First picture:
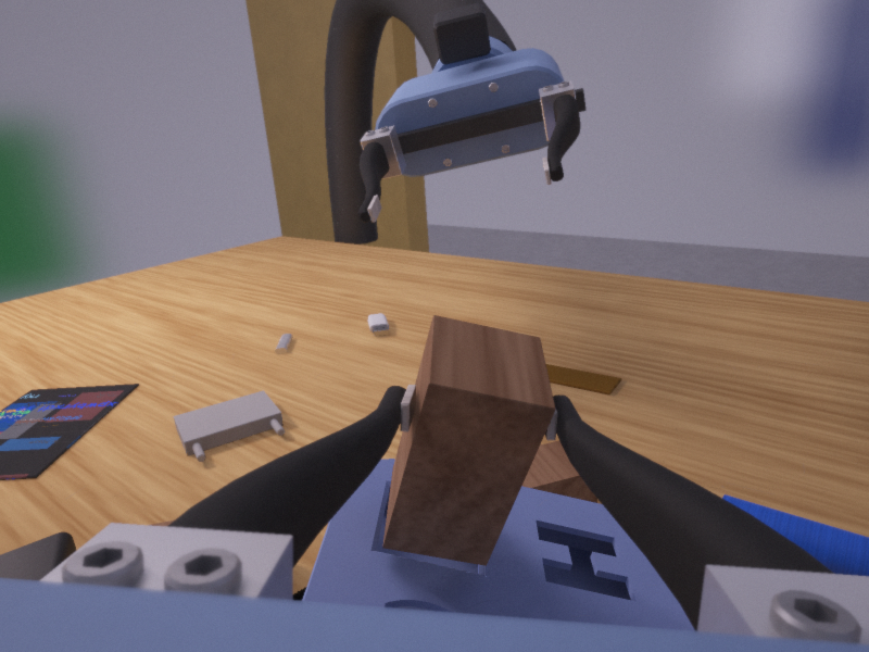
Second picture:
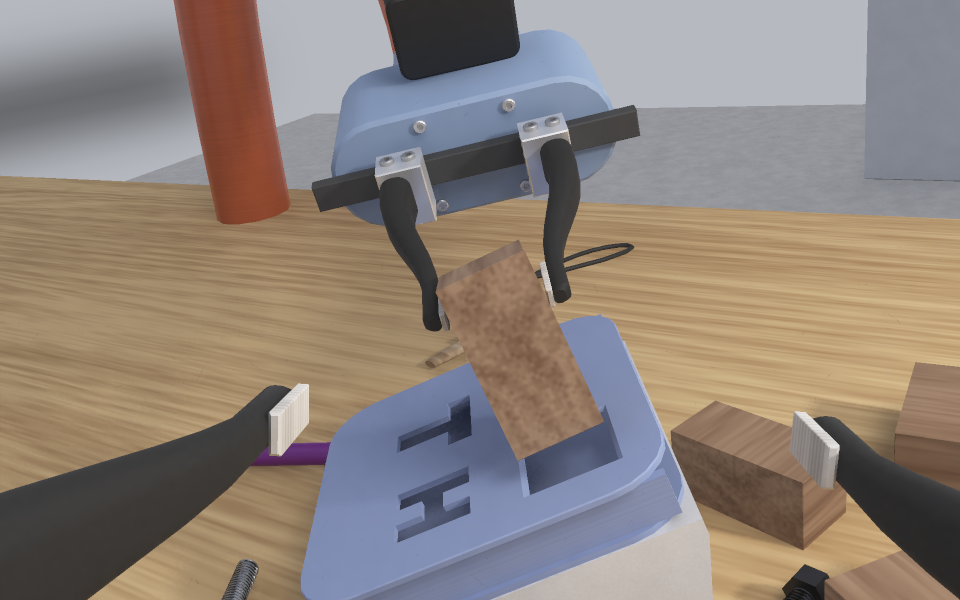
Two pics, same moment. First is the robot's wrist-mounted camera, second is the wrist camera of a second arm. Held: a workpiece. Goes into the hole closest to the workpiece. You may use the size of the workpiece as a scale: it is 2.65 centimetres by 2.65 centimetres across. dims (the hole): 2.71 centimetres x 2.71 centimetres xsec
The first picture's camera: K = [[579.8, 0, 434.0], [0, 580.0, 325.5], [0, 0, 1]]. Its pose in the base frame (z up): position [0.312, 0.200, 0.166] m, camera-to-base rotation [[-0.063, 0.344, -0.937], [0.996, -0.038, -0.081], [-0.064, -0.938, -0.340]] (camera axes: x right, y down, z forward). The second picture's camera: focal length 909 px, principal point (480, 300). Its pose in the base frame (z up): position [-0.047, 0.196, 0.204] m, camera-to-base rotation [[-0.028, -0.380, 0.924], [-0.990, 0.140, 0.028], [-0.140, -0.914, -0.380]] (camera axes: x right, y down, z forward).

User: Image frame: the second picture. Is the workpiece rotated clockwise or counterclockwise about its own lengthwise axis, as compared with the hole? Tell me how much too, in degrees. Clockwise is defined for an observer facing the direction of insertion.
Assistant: counterclockwise, 4°

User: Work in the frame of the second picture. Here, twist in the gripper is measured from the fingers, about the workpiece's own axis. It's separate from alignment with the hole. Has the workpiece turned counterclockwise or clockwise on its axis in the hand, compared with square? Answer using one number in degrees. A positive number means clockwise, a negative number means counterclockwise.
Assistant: -2

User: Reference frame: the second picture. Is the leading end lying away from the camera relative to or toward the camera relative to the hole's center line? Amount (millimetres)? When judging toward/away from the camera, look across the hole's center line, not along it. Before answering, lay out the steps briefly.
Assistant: The second picture: leading end at (556, 427), hole at (566, 449)
The first picture: leading end at (436, 514), hole at (431, 524)
Let g be the gap along the axis, d the offset away from the second picture's camera, and s the offset to the right in the second picture
s ≈ 0.4 mm
In the second picture it looks 6.9 mm out along the axis: 0.85 g + 0.53 d = 6.9
In the first picture it looks 2.7 mm out along the axis: 0.78 g - 0.61 d - 0.15 s = 2.7
Solving: g = 6.1 mm, d = 3.3 mm
Answer: away, 3.3 mm

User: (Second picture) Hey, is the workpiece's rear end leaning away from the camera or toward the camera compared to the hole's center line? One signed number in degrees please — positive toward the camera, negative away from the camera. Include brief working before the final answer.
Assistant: If it were straight, the workpiece would be seen about 60° from end-on
It's seen about 71° from end-on
Its rear end leans 71 - 60 = 11° away from the camera, so its leading end points toward the camera
Answer: -11
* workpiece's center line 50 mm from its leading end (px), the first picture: (486, 369)
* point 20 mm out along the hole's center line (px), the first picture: (448, 464)
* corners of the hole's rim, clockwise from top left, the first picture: (390, 484), (478, 504), (480, 570), (377, 548)
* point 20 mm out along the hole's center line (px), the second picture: (539, 394)
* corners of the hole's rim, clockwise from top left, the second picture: (520, 442), (601, 408), (617, 456), (527, 493)
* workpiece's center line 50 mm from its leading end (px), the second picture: (483, 274)
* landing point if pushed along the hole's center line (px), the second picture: (564, 443)
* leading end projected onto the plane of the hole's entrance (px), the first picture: (431, 532)
